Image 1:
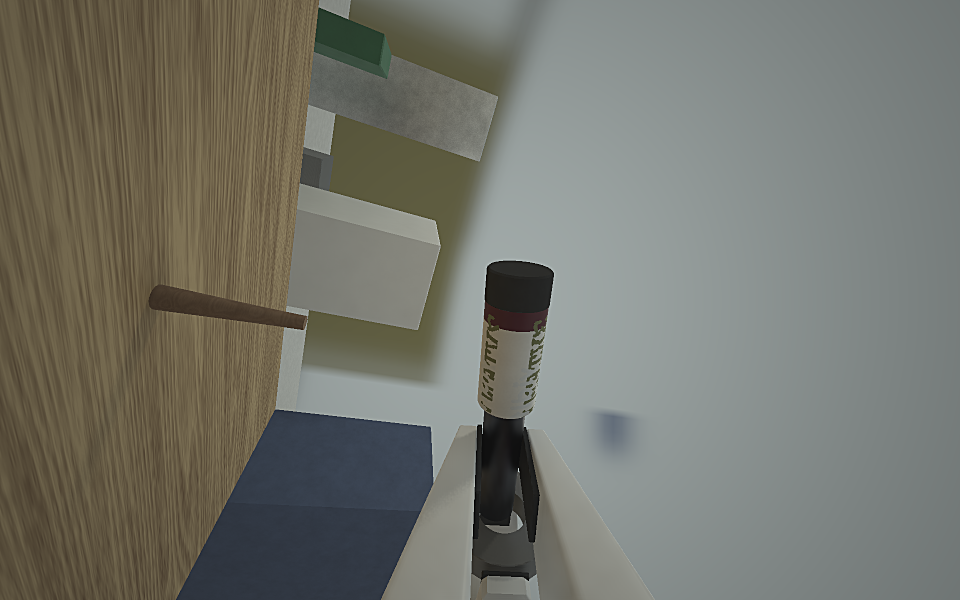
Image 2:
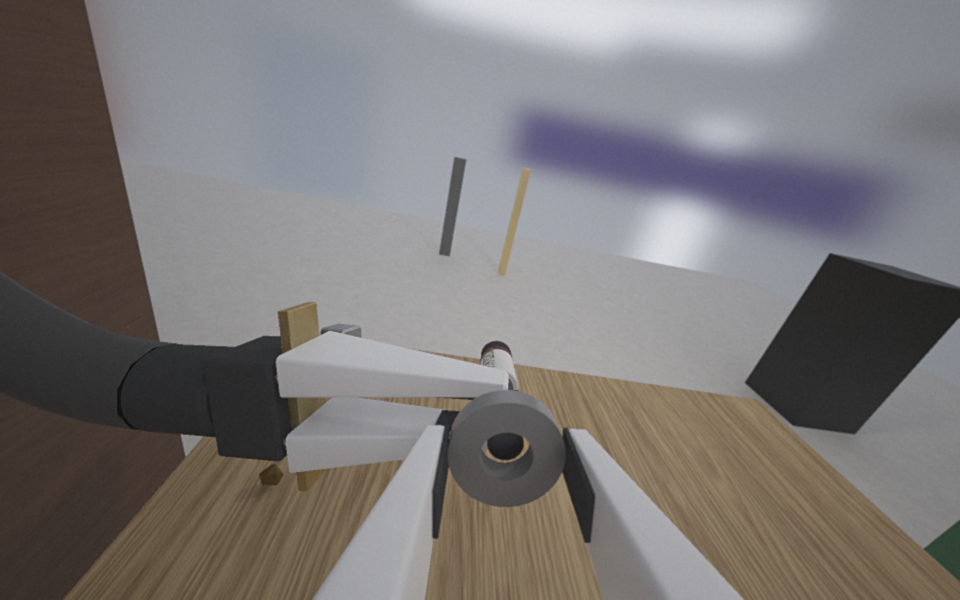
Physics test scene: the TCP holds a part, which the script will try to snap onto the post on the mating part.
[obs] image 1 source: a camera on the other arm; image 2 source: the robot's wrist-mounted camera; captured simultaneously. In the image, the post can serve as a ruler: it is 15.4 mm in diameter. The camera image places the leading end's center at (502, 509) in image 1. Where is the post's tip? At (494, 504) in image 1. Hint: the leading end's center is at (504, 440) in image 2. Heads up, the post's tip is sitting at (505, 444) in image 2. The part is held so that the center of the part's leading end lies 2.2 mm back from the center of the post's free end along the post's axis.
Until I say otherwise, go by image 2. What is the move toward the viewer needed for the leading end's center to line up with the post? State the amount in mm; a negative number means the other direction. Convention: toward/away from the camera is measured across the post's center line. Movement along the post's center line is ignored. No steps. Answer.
-3.4
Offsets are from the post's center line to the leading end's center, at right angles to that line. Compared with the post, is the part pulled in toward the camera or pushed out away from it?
Pulled in
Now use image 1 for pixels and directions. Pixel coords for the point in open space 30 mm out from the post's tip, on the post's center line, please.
(489, 553)
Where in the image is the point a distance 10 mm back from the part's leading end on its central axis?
(500, 526)
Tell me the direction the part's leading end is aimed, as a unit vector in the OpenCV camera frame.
[0.06, -0.94, -0.34]
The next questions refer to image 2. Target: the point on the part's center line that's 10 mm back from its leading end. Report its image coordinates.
(506, 456)
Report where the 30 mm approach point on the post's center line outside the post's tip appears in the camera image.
(511, 500)
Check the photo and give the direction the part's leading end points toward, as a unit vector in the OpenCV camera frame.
[0.00, -0.20, 0.98]
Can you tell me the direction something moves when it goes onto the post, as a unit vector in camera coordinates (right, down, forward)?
[0.01, -0.21, 0.98]
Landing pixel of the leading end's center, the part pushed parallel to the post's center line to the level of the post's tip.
(504, 436)
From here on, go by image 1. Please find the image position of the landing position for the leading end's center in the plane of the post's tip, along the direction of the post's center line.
(502, 505)
